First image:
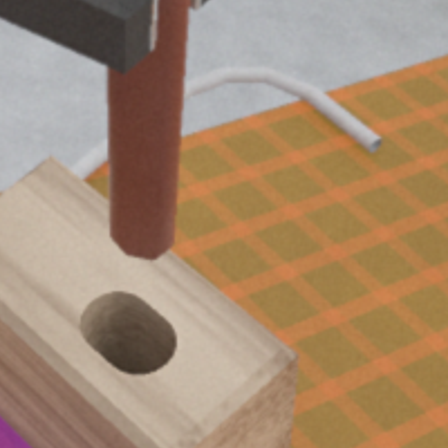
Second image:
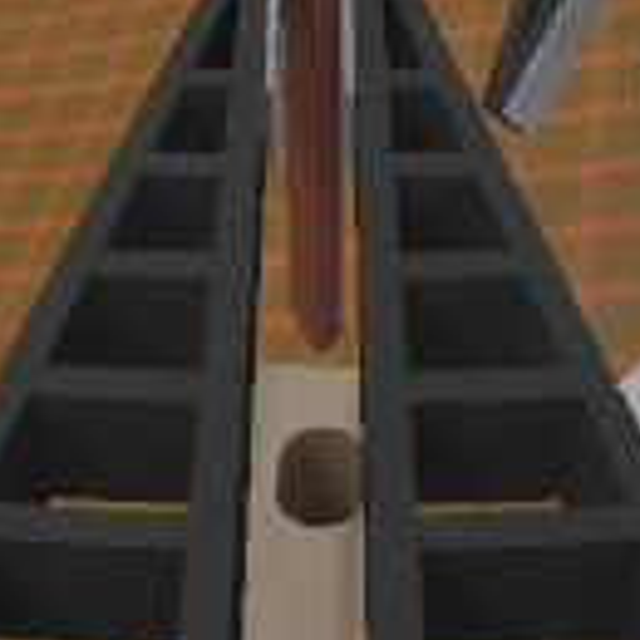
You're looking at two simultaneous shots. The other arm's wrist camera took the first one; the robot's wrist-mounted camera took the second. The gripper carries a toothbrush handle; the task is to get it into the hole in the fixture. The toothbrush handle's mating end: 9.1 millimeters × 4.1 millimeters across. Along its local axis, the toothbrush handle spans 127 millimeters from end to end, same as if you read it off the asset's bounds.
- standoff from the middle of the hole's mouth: 26 mm
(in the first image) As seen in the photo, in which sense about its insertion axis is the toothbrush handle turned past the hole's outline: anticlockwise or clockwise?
anticlockwise
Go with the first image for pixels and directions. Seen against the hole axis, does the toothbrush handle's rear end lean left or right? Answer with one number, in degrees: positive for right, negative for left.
3
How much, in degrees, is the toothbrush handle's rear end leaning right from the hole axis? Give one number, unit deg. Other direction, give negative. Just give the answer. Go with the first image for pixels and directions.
3
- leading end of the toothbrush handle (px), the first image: (141, 251)
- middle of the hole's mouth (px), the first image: (128, 332)
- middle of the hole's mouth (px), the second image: (321, 476)
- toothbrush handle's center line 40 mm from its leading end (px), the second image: (312, 90)
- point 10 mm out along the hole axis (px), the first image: (123, 299)
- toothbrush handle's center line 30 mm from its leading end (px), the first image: (144, 121)
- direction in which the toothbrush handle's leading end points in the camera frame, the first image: [0.11, 0.49, 0.86]
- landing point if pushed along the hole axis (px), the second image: (316, 451)
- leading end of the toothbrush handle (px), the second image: (316, 338)
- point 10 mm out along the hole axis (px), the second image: (321, 436)
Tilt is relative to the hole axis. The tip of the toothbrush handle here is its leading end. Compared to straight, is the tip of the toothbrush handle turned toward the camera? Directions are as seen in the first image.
No
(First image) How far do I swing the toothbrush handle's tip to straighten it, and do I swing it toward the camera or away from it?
3°, toward the camera
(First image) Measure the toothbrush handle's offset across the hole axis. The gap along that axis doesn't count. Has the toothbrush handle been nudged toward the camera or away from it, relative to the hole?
Toward it
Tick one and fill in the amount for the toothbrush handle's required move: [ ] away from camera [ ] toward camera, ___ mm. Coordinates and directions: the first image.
Away from camera, 3 mm
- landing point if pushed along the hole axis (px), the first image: (150, 344)
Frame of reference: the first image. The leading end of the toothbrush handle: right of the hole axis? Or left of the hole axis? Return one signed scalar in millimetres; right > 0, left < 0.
3
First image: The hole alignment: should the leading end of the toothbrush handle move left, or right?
left
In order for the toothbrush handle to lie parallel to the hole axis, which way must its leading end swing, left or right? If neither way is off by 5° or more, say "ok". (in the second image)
ok
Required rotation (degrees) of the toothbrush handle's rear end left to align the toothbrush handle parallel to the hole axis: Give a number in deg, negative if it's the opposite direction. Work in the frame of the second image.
0
